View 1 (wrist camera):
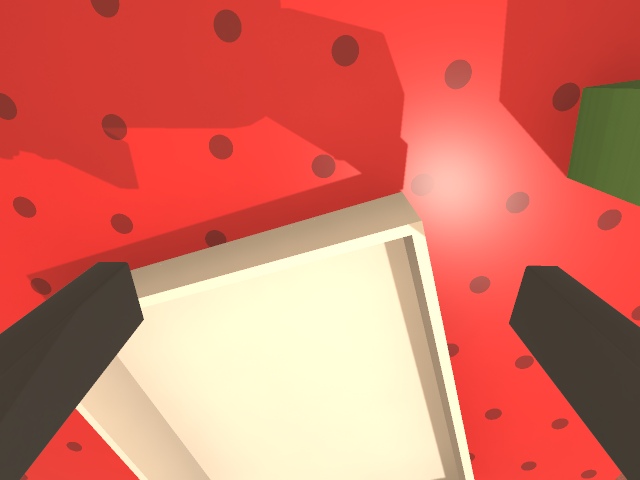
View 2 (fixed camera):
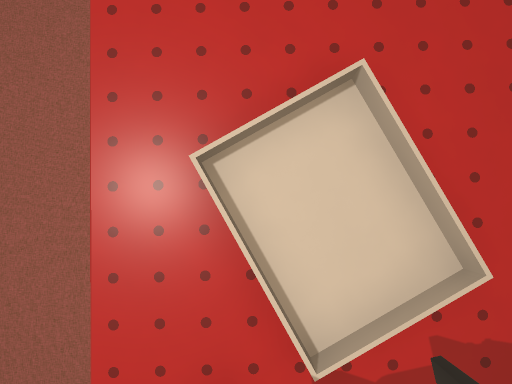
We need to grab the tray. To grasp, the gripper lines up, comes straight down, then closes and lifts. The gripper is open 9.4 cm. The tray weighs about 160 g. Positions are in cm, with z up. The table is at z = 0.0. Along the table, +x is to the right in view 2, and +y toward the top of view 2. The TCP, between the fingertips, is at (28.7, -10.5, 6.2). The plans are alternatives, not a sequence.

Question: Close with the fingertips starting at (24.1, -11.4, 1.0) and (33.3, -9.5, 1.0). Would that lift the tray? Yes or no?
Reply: No

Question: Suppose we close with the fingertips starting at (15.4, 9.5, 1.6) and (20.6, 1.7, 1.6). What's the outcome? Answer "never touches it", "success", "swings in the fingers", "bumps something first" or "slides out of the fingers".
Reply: success

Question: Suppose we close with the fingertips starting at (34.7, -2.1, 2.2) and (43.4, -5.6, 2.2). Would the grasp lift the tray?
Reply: Yes

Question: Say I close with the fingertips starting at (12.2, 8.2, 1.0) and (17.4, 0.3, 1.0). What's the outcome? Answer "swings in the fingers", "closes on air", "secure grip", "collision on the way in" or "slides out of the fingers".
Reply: closes on air

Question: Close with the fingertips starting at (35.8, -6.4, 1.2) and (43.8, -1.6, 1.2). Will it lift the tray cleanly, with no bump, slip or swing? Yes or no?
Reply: No

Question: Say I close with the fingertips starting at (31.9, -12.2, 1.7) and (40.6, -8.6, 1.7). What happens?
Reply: The fingers miss it, and close on air.

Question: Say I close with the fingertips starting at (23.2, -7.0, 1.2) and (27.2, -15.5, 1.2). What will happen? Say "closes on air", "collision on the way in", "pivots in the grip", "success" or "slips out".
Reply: collision on the way in
